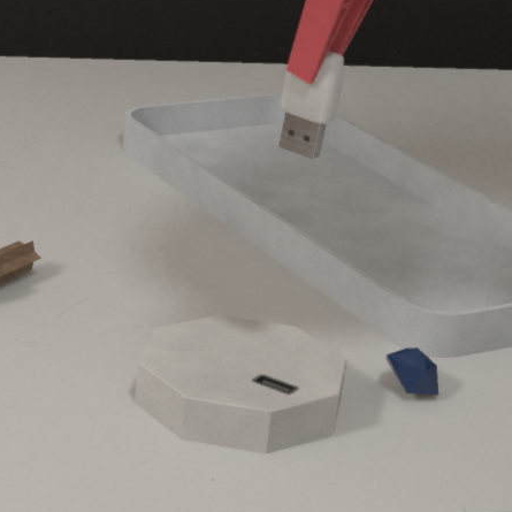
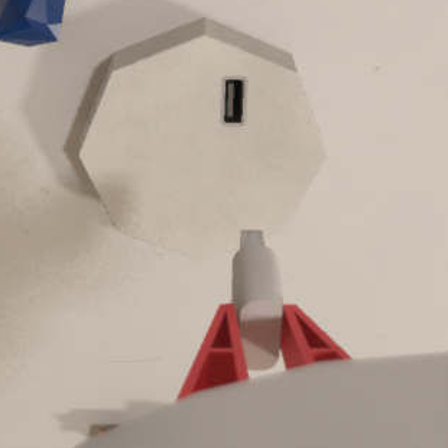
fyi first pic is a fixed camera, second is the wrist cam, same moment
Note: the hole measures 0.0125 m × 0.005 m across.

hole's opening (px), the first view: (275, 384)
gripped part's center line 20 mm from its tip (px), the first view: (311, 89)
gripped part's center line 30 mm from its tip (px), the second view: (259, 332)
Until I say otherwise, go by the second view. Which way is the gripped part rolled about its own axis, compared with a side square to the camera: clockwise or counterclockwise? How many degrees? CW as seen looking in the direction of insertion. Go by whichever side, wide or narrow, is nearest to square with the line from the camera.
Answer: clockwise, 8°
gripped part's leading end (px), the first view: (298, 151)
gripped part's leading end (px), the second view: (250, 255)
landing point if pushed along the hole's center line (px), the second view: (234, 106)
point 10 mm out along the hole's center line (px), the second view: (235, 116)
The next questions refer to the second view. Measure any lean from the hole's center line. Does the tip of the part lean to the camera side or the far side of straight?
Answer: It leans to the far side, by 5°.
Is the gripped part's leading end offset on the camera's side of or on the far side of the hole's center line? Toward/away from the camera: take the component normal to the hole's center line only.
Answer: far side
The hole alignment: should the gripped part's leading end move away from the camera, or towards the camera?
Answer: towards
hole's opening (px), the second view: (233, 101)
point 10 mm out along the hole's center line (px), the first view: (278, 356)
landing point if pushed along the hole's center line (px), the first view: (270, 383)
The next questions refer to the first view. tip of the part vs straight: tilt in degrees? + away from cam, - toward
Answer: +2°
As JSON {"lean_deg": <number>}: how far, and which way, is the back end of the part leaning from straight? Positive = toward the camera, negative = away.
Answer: {"lean_deg": 2}
